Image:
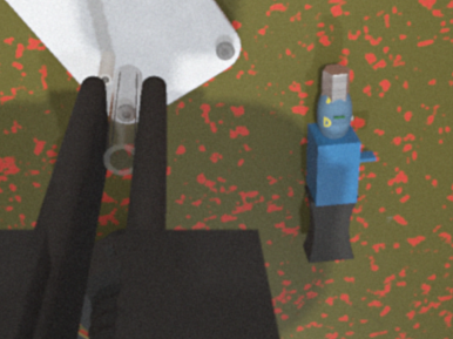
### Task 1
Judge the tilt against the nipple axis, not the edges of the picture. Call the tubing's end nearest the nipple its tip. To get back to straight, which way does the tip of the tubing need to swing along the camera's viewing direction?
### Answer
Toward the camera

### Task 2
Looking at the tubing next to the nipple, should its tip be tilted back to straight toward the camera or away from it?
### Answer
Its tip should be tilted back toward the camera.

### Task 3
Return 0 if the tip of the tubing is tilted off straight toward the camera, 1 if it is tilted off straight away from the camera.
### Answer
1

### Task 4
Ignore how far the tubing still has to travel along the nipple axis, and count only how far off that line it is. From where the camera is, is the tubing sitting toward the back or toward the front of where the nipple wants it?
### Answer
front

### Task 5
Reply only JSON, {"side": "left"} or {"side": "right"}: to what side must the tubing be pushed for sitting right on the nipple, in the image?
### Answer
{"side": "left"}

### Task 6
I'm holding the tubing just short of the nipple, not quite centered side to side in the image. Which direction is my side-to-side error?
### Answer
Rightward.
